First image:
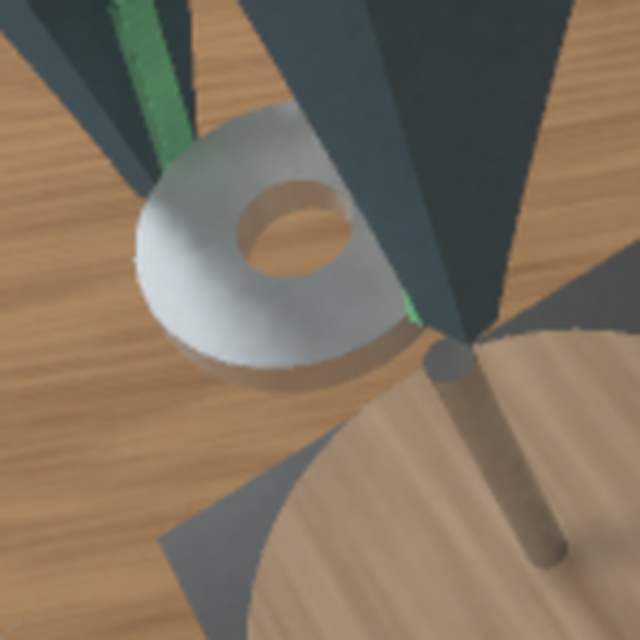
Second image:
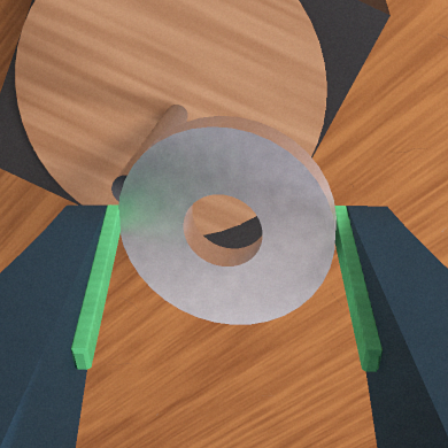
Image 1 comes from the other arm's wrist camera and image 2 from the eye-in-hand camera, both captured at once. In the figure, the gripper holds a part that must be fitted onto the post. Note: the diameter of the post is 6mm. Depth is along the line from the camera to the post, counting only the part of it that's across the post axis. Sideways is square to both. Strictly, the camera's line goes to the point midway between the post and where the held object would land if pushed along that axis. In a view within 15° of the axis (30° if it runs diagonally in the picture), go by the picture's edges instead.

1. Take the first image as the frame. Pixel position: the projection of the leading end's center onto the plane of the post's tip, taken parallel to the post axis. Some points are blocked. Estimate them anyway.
[324, 287]

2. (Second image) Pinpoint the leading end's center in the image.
[229, 214]

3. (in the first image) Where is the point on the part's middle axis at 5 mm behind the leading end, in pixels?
[295, 231]

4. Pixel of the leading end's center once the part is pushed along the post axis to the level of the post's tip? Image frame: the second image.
[232, 199]

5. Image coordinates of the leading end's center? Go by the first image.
[306, 256]

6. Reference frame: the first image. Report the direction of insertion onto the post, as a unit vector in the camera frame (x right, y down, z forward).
[0.18, 0.47, 0.86]

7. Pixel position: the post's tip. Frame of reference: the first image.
[448, 359]

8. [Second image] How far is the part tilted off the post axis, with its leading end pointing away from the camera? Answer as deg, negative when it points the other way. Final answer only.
-4.8

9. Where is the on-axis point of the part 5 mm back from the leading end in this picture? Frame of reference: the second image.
[223, 229]

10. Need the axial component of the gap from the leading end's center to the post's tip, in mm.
6.3 mm

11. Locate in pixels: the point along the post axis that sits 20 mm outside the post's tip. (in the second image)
[92, 242]

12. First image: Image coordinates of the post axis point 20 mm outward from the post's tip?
[396, 258]

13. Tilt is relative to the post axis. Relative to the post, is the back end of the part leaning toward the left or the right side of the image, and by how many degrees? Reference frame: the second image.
Toward the left side, 4.5 degrees

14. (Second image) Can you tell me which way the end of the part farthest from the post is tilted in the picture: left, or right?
Left

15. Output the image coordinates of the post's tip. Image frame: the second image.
[127, 190]

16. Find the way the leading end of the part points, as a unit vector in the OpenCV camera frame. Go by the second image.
[0.22, -0.31, 0.92]

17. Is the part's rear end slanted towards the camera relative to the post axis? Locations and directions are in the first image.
Yes

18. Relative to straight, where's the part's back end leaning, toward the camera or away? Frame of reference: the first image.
It's leaning toward the camera.

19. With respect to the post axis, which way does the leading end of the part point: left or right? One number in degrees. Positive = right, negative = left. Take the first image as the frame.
-5.2

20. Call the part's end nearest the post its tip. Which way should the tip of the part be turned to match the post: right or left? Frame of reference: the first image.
Right
